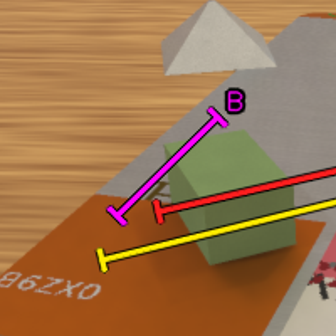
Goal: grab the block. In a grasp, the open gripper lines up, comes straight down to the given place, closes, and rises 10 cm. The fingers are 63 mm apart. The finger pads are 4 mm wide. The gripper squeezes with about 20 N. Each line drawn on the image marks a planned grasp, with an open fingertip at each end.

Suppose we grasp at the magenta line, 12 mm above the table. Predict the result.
A finger catches its edge, and pushes it aside.
